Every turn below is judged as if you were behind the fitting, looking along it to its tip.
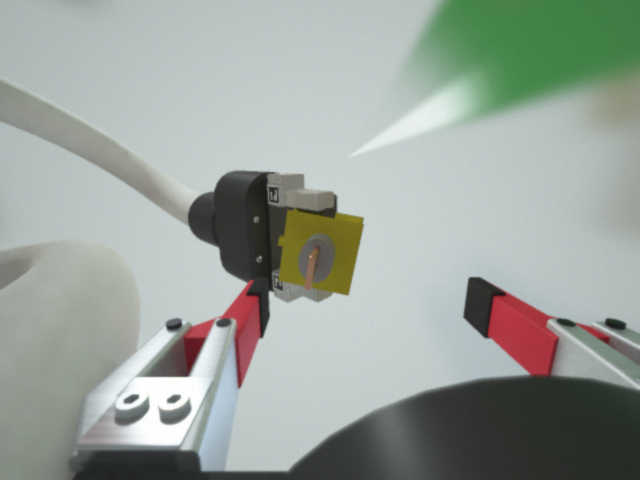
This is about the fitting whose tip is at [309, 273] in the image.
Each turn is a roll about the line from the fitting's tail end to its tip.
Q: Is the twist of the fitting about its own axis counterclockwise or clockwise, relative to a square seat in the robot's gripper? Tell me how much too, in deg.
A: Counterclockwise, 9°
